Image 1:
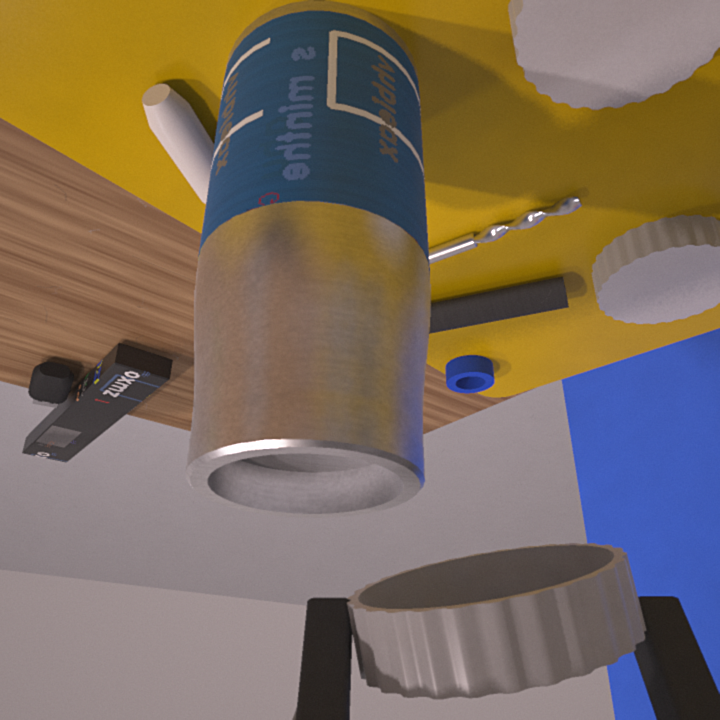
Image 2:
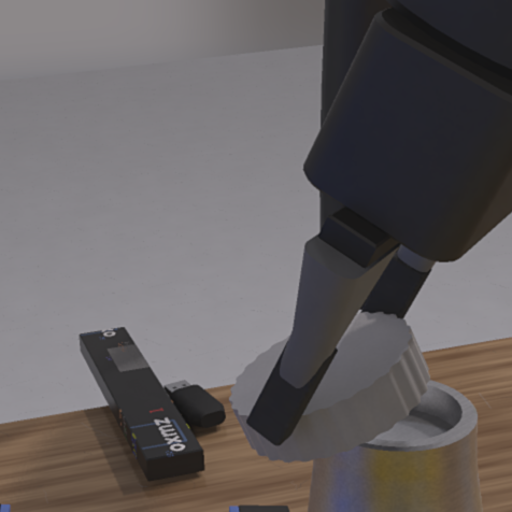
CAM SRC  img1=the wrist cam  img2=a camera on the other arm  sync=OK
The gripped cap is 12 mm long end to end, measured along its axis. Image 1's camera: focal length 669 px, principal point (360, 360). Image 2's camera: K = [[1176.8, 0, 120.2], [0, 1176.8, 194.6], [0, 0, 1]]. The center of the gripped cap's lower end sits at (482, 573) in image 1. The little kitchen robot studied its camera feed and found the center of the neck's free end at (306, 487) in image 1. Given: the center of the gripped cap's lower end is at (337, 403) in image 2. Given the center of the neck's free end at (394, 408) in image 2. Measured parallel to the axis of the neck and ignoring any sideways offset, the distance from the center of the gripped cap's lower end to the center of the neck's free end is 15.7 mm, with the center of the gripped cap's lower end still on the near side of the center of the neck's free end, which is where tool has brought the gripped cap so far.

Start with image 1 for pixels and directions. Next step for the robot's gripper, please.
Tilt the gripped cap's tail end 10° to the left and 19° toward the viewer, pivoting on its leading end. Move the gripped cap 32.4 mm to the left and 2.2 mm toward the viewer. Then push it straight on.

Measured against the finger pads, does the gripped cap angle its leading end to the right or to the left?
left
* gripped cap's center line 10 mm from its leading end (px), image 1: (494, 630)
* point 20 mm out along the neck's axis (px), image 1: (301, 597)
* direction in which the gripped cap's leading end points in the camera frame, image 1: [-0.19, -0.97, 0.17]
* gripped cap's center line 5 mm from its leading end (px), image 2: (329, 387)
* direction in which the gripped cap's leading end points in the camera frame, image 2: [0.43, 0.88, 0.22]
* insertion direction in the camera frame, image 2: [0.07, 0.95, 0.29]
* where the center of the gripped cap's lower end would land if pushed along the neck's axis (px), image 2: (338, 457)
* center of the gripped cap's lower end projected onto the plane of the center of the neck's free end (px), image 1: (475, 488)

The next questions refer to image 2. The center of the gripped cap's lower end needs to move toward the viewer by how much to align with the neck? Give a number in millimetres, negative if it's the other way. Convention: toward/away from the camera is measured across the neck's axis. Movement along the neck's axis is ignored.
-28.7

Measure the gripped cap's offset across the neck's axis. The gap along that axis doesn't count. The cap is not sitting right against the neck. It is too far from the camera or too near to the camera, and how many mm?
Too near to the camera, by 28.7 mm.
